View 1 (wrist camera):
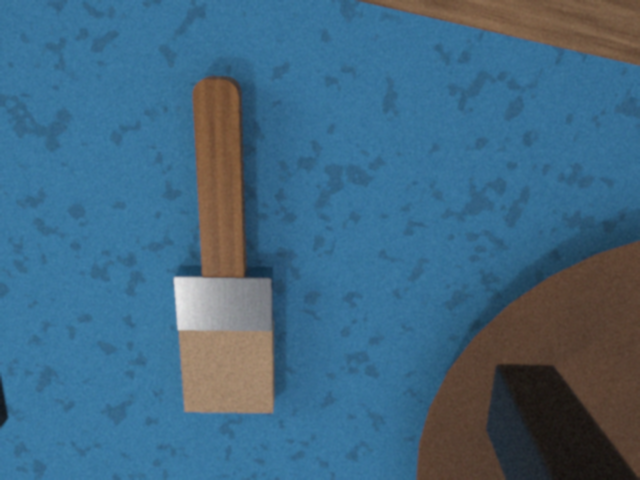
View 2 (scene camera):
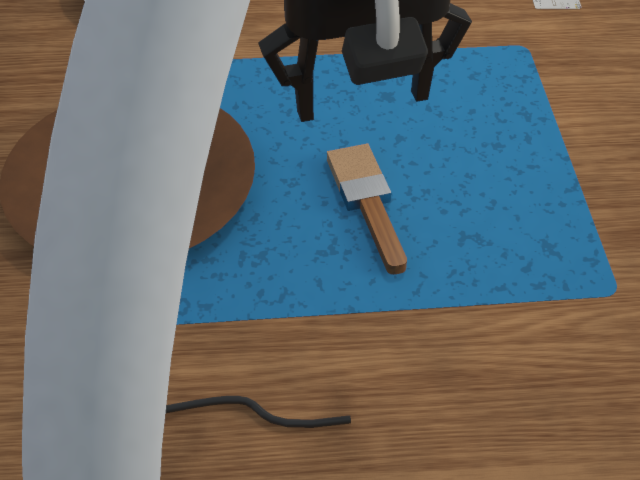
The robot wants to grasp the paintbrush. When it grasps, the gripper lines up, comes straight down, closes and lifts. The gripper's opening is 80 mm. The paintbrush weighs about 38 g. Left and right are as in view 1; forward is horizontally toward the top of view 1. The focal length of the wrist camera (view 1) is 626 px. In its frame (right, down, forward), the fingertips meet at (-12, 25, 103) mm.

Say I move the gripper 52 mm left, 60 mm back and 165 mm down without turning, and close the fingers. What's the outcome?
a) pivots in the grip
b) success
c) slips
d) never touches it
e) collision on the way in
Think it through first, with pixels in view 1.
Open fingertips: (85, 285) and (265, 290)
Their height above the table: 9 mm
Way in: a finger hits the paintbrush at (266, 280).
Answer: e

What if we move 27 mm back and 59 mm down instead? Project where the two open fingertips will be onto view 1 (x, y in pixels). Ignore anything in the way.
(125, 343) and (424, 350)

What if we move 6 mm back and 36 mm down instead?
(84, 314) and (447, 324)

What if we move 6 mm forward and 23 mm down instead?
(53, 293) and (463, 304)

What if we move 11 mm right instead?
(71, 386) and (558, 398)
